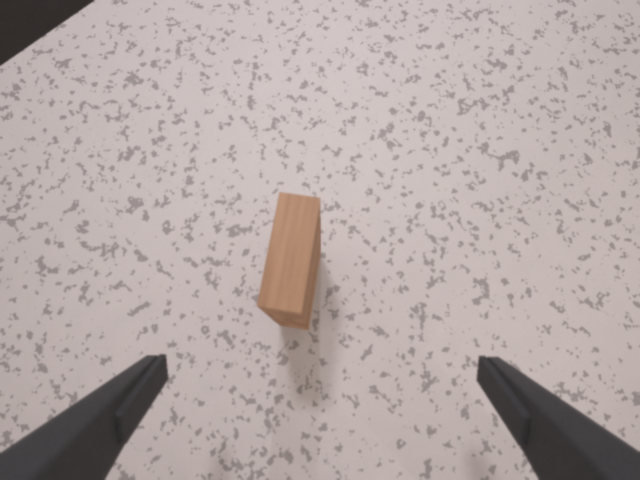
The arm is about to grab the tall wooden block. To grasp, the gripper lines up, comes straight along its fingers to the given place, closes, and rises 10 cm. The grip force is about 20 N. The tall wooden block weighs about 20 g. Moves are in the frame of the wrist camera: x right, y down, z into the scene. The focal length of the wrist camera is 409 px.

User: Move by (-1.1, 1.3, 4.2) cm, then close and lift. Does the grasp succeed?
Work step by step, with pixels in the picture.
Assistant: Open fingertips: (179, 366) and (404, 367)
Their height above the table: 2.5 cm
Way in: clear.
Between the pads: nothing. They close 1.4 cm to the side of it.
Answer: No.

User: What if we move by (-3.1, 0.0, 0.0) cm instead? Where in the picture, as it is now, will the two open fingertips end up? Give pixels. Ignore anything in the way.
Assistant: (57, 366) and (365, 367)

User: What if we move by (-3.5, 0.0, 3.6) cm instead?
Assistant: (109, 336) and (344, 337)
